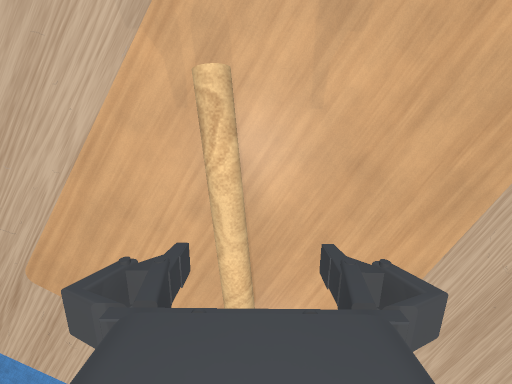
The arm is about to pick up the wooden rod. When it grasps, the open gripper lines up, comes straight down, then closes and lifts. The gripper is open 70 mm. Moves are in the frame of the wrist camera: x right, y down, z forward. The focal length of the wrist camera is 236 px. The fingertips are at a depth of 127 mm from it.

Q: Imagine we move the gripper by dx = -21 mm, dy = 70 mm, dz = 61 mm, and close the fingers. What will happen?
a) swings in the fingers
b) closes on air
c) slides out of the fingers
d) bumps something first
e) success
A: e

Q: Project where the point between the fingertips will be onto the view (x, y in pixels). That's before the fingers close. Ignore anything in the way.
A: (229, 323)
